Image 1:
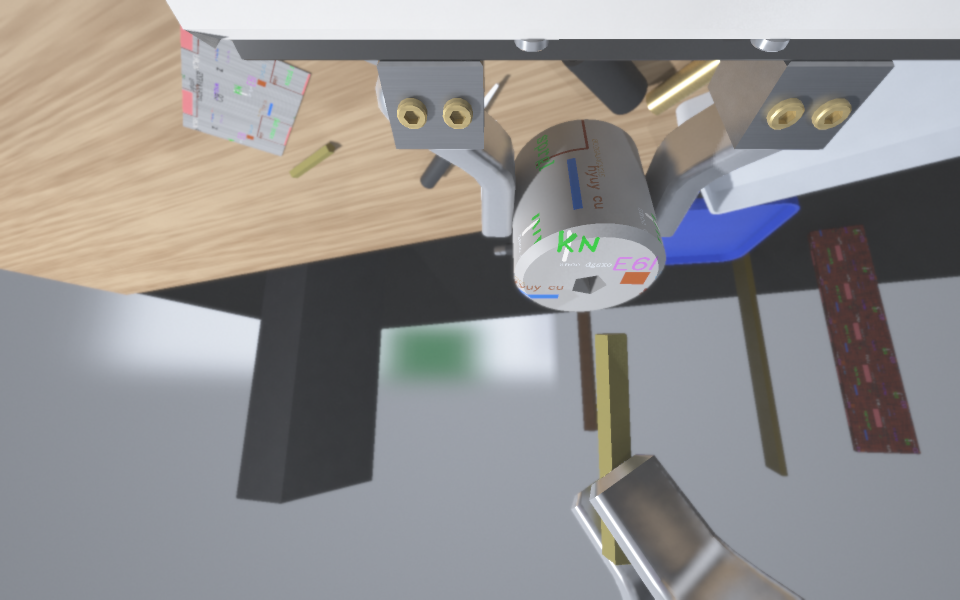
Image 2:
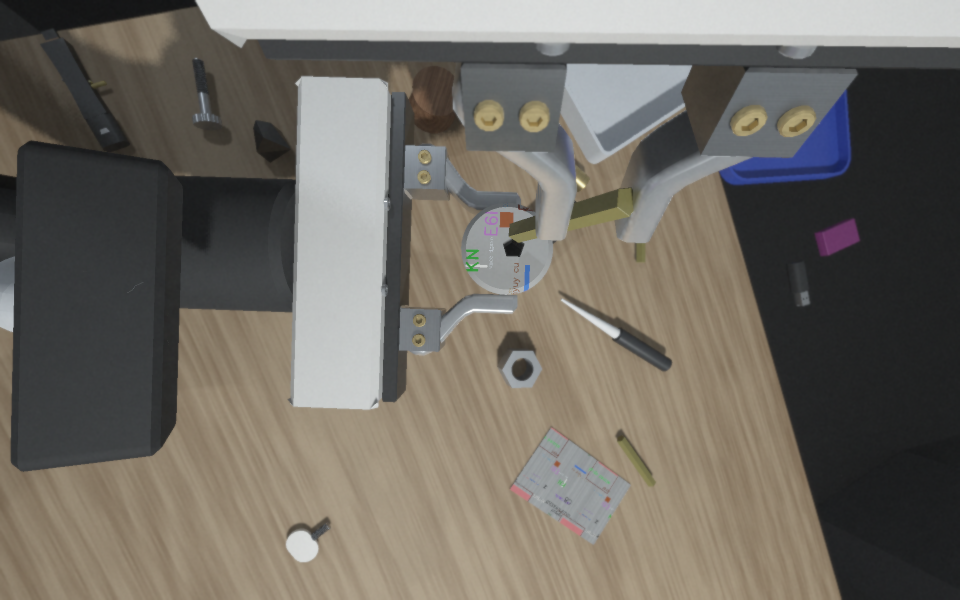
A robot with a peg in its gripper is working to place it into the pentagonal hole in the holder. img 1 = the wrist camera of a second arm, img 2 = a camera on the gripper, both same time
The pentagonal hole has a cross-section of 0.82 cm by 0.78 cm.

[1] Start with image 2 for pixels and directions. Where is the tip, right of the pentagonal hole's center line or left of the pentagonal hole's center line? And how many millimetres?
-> right, 0.3 mm

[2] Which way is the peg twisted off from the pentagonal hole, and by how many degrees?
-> Clockwise, 23°

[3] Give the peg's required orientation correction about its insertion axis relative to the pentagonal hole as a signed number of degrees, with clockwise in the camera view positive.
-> -23°

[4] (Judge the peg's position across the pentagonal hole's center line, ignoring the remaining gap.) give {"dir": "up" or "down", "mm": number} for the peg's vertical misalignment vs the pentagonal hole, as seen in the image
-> {"dir": "up", "mm": 3.7}

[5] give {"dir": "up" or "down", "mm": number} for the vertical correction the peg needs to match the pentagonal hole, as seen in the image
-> {"dir": "down", "mm": 3.7}

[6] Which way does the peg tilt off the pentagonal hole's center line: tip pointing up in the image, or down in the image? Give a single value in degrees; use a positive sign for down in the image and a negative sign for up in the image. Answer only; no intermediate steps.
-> 1
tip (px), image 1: [611, 333]
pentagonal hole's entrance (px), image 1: [588, 285]
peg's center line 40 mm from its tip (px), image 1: [618, 516]
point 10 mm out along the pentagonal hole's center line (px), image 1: [594, 322]
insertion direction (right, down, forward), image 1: [0.01, -0.86, 0.51]
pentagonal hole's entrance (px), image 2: [513, 247]
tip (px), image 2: [516, 231]
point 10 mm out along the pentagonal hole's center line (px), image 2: [514, 243]
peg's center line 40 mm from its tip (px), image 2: [601, 208]
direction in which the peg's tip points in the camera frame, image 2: [-0.47, 0.00, 0.89]
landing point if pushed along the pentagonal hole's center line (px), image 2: [514, 237]
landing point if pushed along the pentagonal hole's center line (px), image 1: [604, 285]
